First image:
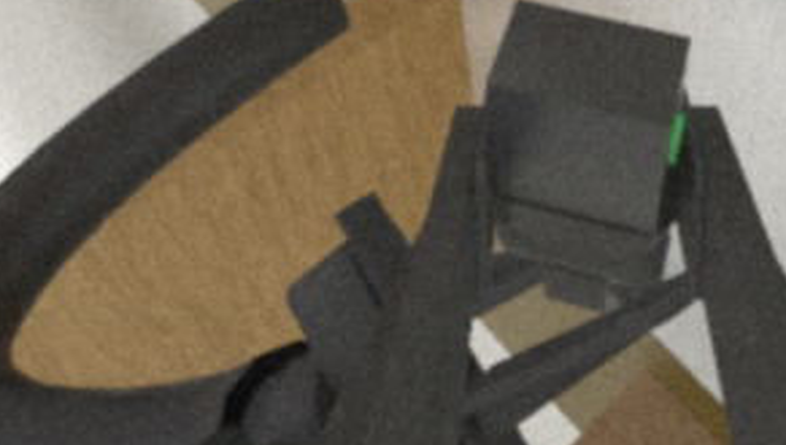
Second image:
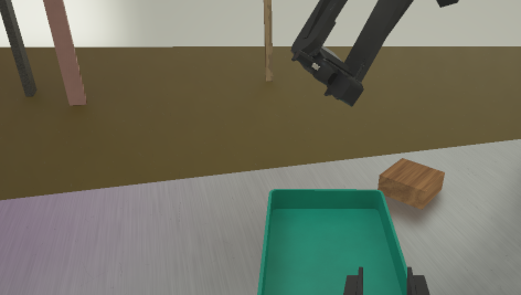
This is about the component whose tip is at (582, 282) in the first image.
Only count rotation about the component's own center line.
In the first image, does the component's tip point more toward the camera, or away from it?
Away

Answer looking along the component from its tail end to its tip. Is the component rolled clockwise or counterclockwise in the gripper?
Clockwise

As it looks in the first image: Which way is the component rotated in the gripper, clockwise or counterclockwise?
Clockwise
